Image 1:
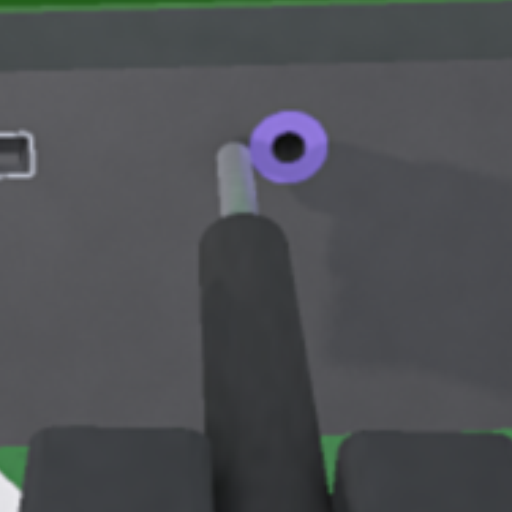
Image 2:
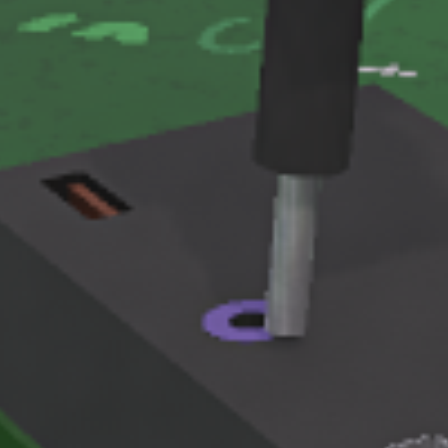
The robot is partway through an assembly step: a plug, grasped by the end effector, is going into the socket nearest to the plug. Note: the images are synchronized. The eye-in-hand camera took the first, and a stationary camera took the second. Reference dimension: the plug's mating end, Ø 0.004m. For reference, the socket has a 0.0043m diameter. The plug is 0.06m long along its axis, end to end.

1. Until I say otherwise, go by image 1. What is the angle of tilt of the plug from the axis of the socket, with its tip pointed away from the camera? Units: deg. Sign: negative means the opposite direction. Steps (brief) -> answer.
Tip at (233, 154)
30 mm back along its center line: (251, 332)
If it were straight, that would be at (260, 298)
The difference has a component of 32.2 px further from the camera
At about 9.47 px/mm, that's 32.2 / 9.47 = 3.4 mm
Its tail end leans asin(3.4 / 30) = 7° that way, so its tip points nearer to the camera
Answer: -7
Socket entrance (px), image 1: (288, 147)
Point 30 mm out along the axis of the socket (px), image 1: (332, 287)
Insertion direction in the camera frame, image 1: [-0.03, -0.29, 0.96]
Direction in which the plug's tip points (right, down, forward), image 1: [-0.01, -0.41, 0.91]
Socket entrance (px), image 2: (250, 321)
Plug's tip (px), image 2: (284, 334)
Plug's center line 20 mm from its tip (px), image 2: (302, 140)
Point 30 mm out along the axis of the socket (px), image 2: (240, 35)
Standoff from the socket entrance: 1.3 mm
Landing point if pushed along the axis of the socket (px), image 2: (284, 345)
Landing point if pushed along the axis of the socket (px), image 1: (232, 150)
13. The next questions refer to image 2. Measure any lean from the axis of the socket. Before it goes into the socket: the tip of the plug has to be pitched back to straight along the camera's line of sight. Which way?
Away from the lens
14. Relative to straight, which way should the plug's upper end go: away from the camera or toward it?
Its upper end should go toward the camera.
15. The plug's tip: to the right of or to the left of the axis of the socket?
Right
